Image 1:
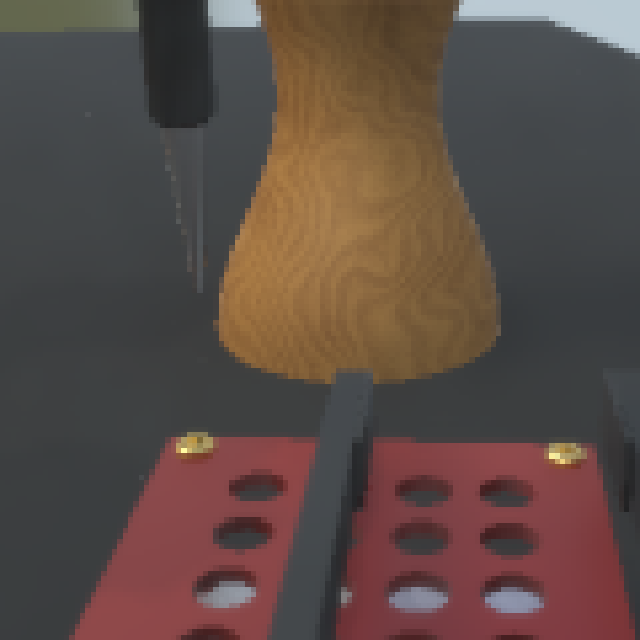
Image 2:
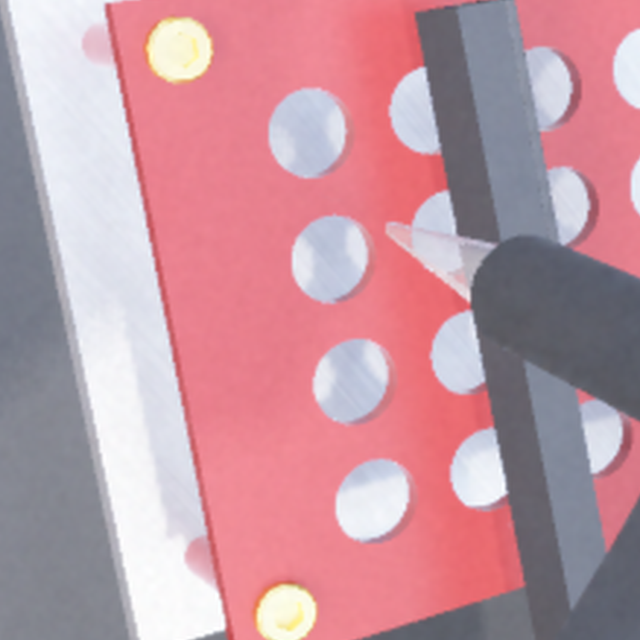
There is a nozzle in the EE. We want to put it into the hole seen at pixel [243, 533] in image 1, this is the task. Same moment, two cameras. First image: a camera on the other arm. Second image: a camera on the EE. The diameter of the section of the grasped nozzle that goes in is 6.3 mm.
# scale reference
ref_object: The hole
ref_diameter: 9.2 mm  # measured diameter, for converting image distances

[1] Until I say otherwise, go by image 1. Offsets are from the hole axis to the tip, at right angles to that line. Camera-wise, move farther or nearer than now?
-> Nearer
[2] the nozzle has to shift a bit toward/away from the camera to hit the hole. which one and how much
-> toward, 9.1 mm
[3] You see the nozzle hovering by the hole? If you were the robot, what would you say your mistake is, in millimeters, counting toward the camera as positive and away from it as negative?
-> -9.1 mm
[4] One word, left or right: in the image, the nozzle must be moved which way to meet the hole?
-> right
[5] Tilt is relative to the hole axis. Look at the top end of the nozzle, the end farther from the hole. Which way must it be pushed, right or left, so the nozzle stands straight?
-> Right
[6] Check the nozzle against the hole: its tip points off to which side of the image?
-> Right
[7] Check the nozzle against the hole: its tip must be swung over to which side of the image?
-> Left
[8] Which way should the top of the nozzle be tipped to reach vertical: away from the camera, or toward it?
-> away
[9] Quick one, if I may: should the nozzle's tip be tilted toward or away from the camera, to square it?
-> Toward
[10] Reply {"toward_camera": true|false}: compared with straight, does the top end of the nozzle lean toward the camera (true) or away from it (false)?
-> {"toward_camera": true}
